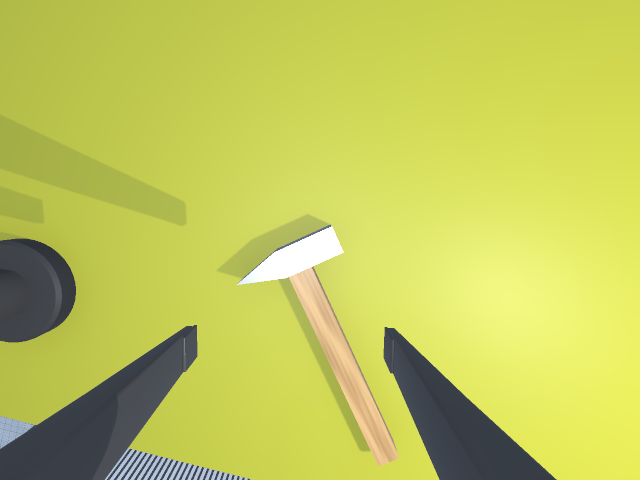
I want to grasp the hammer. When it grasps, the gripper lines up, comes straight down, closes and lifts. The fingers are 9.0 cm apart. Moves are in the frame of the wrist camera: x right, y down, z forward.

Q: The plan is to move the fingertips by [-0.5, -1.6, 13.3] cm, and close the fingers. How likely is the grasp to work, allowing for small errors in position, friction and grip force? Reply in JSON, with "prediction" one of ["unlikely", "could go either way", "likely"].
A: {"prediction": "unlikely"}
